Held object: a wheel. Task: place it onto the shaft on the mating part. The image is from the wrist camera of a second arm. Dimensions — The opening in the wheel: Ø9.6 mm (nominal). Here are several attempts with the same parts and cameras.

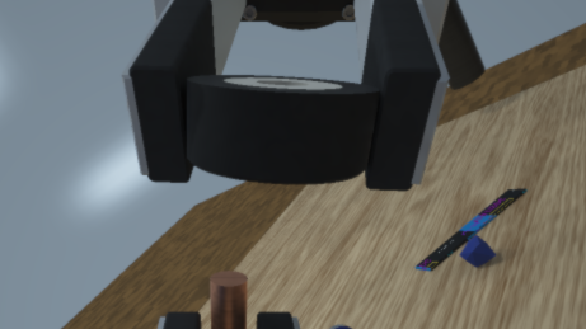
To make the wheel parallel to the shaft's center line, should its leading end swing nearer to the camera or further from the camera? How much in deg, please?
0 degrees
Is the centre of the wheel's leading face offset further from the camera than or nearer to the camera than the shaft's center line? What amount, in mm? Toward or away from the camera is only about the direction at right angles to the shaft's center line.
Nearer, 5.6 mm
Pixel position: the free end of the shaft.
(228, 278)
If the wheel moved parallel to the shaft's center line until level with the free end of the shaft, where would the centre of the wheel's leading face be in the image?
(269, 289)

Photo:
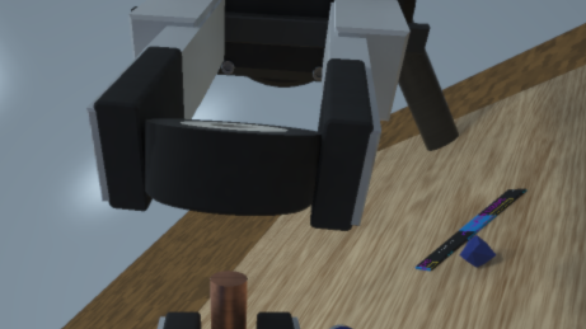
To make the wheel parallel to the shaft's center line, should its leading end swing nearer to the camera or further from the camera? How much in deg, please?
Further, 5 degrees
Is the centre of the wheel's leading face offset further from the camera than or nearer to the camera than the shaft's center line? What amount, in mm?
Nearer, 2.2 mm
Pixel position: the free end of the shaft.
(228, 278)
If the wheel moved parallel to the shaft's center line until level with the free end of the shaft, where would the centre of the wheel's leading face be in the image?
(229, 282)

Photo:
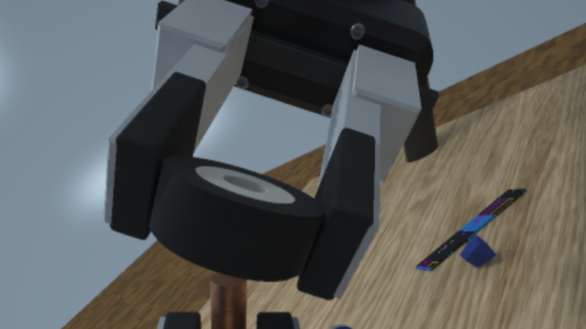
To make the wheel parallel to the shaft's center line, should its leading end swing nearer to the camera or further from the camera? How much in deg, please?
Further, 2 degrees
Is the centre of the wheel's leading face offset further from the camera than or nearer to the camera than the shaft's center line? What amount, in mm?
Nearer, 2.9 mm
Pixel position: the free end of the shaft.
(228, 278)
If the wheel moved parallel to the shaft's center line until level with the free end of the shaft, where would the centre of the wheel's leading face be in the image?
(226, 283)

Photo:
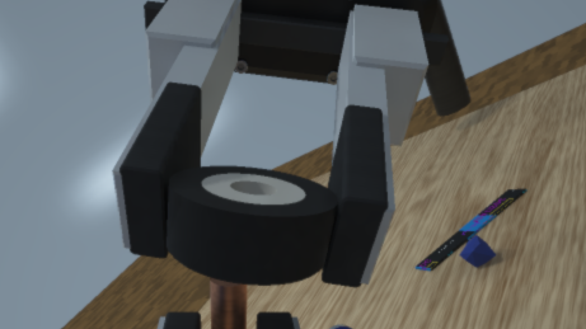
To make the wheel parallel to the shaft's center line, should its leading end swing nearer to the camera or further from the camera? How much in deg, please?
Nearer, 1 degree
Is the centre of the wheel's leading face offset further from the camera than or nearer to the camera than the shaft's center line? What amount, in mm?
Nearer, 3.1 mm
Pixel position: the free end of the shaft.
(228, 278)
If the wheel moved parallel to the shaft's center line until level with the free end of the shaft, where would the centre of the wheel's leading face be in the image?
(245, 284)

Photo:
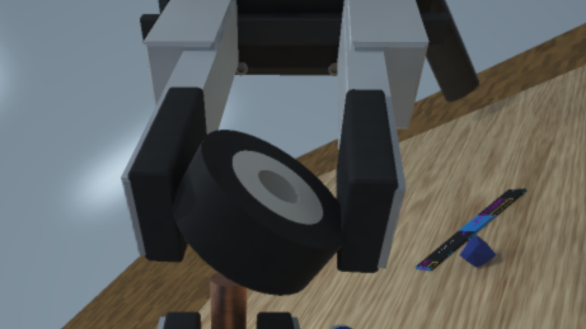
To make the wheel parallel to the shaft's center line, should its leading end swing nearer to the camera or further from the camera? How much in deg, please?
Nearer, 16 degrees
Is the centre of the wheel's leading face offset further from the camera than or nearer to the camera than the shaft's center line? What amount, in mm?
Nearer, 2.8 mm
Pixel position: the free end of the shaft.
(228, 278)
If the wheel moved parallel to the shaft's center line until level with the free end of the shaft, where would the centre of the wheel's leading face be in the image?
(242, 283)

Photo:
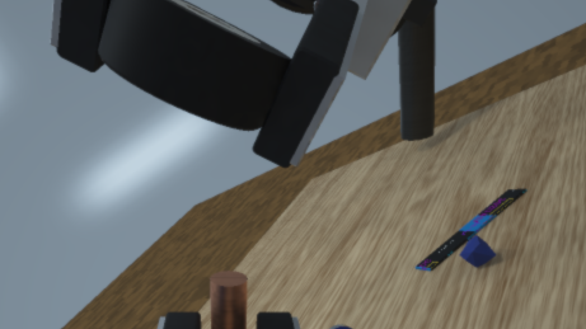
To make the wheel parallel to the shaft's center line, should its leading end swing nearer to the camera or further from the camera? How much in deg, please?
Nearer, 4 degrees
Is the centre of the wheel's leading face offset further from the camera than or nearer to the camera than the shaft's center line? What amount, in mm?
Further, 4.7 mm
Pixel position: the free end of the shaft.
(228, 278)
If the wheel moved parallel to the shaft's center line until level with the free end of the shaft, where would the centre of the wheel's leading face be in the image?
(190, 270)

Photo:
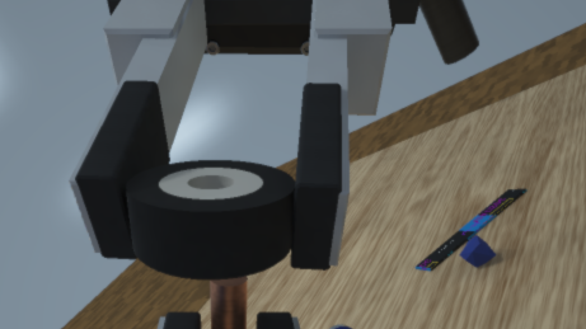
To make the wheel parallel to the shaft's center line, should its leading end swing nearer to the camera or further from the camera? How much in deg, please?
Nearer, 3 degrees
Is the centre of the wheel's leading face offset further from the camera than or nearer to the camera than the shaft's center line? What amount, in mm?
Nearer, 1.7 mm
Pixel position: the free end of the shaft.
(228, 278)
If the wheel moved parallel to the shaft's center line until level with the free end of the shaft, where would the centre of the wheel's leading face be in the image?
(213, 281)

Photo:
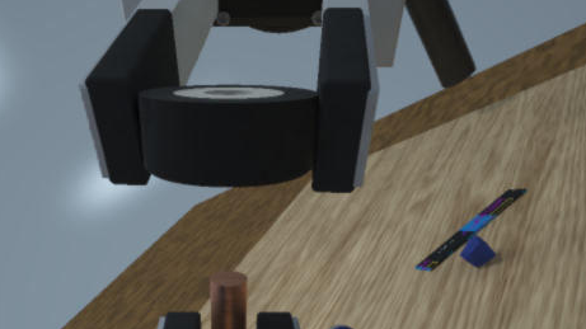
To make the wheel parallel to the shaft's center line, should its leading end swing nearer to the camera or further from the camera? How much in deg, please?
0 degrees
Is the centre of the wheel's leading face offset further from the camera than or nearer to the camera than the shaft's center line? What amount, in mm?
0.0 mm
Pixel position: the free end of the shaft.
(228, 278)
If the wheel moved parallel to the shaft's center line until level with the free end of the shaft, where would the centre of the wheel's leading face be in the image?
(228, 278)
